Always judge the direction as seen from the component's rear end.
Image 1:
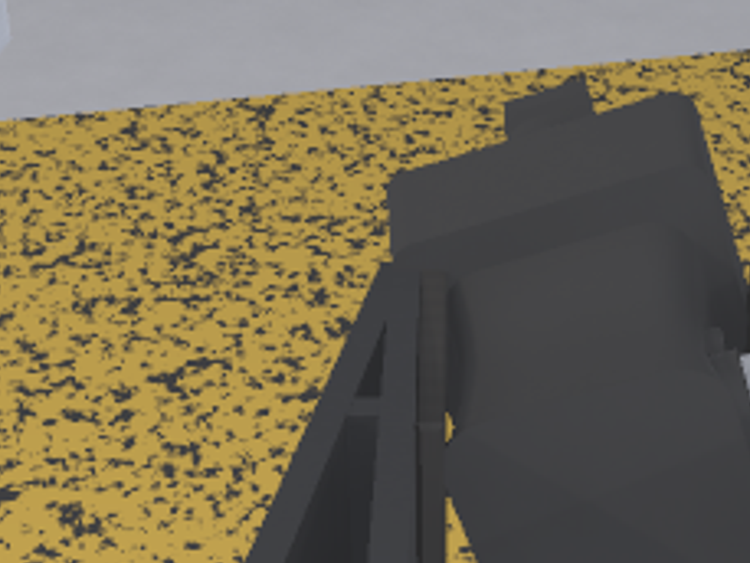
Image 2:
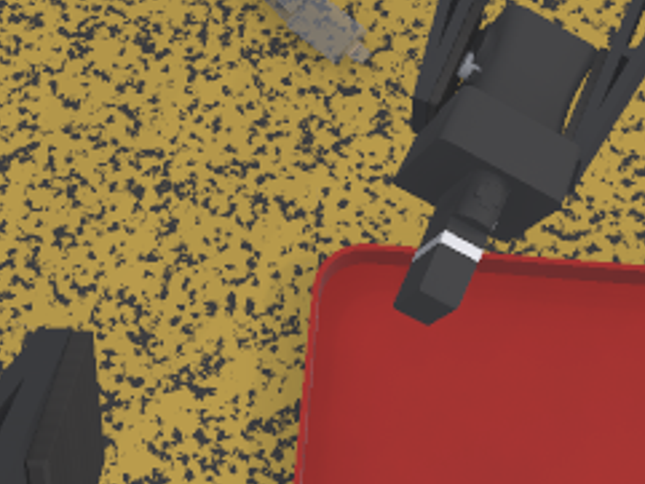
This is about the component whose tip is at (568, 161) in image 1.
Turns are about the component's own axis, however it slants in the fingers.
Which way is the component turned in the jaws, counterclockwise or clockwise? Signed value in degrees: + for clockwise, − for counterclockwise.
-18
